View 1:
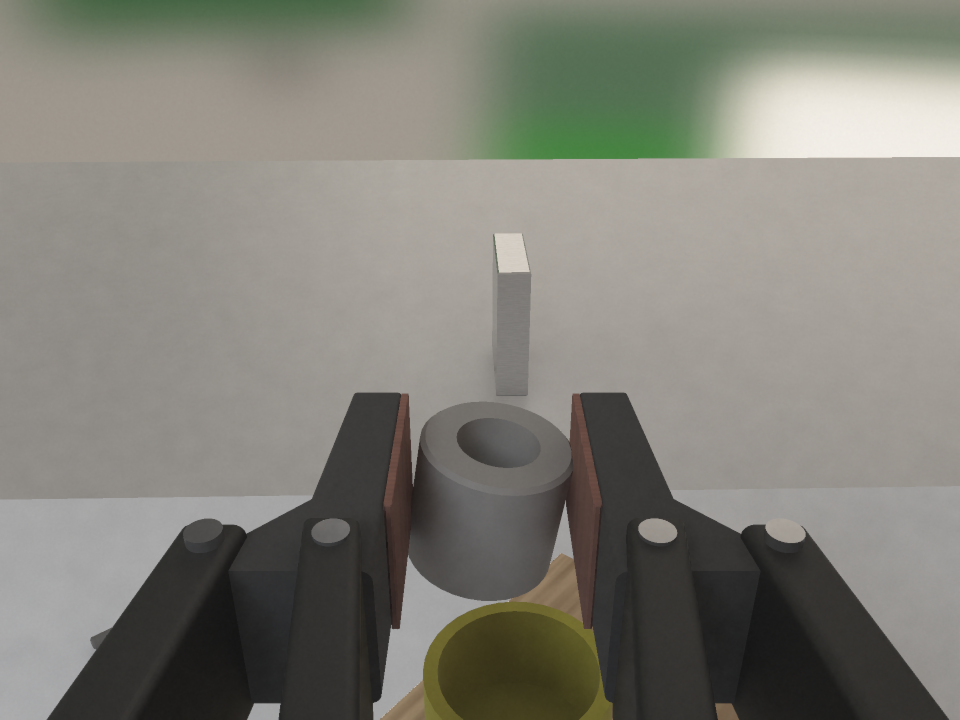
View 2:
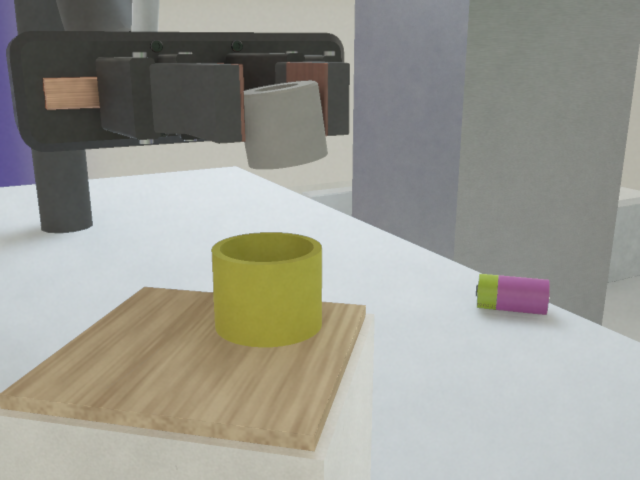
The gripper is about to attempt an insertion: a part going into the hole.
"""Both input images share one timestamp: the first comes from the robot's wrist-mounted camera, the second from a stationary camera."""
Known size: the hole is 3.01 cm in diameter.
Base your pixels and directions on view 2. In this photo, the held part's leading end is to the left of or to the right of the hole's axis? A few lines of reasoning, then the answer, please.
Leading end at (288, 159), hole at (266, 247)
Gap along the axis ≈ 28.0 mm
Pushed straight in, it lands at (289, 244)
Its miss has a component of 22.5 px right
Scale that way ≈ 3.1 px/mm
Offset = 22.5 / 3.1 = 7.3 mm
So: right
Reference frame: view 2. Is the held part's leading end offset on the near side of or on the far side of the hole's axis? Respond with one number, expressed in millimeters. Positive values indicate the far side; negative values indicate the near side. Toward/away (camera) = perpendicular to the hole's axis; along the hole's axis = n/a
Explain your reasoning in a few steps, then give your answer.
View 2: leading end at (288, 159), hole at (266, 247)
View 1: leading end at (478, 546), hole at (518, 669)
Let g be the gap along the axis, d the offset away from view 2's camera, and s the offset to the right in view 2
s ≈ 7.3 mm
In view 2 it looks 27.2 mm out along the axis: 0.96 g + 0.3 d - 0.01 s = 27.2
In view 1 it looks 19.5 mm out along the axis: 0.68 g - 0.69 d + 0.24 s = 19.5
Solving: g = 27.9 mm, d = 1.7 mm
So: +1.7
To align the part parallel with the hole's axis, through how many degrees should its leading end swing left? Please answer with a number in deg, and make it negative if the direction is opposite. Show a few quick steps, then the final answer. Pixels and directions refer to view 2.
Leading end at (288, 159)
20 mm back along its center line: (277, 94)
If it were straight, that would be at (287, 93)
The difference has a component of 9.8 px left
At about 3.31 px/mm, that's 9.8 / 3.31 = 3.0 mm
Its tail end leans asin(3.0 / 20) = 9° that way, so its leading end points right
So: +9
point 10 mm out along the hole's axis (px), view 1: (519, 629)
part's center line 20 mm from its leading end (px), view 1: (496, 452)
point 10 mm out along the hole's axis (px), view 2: (266, 216)
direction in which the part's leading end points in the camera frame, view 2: [0.15, 0.94, 0.31]
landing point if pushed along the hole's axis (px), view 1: (478, 664)
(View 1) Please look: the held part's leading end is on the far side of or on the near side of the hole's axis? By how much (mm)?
far side, 0.9 mm
